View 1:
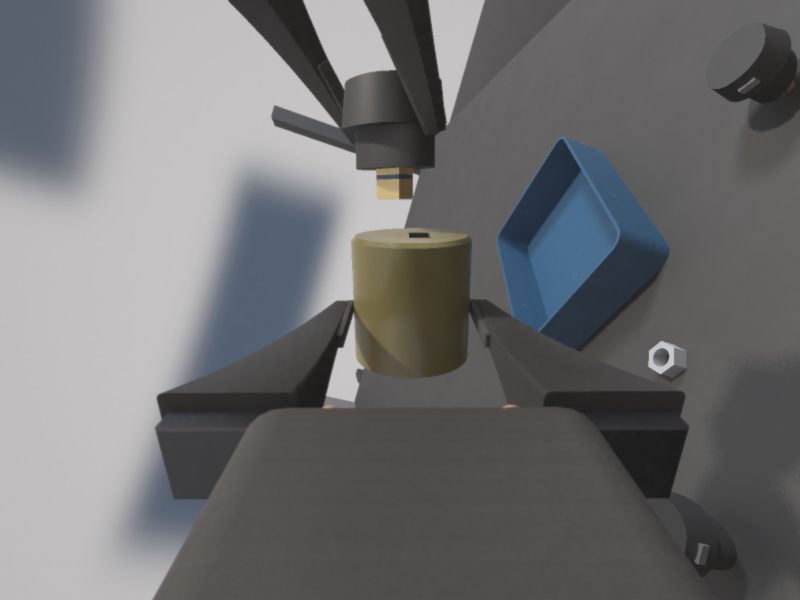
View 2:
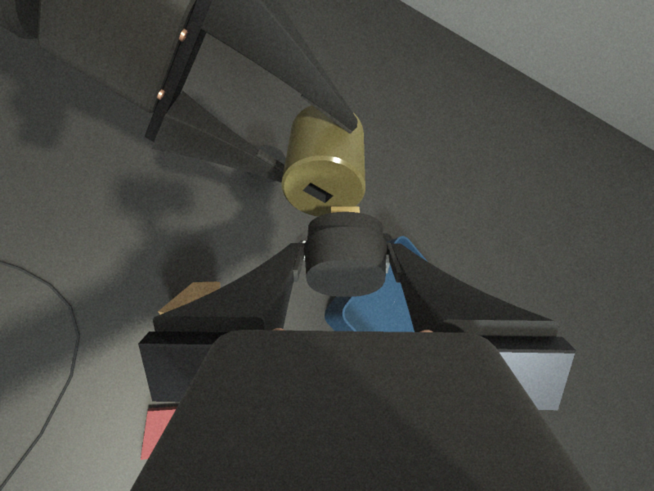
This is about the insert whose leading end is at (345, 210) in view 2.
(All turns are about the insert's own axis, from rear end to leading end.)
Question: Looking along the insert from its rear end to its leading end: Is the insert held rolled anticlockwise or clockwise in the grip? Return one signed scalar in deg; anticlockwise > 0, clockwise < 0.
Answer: 0
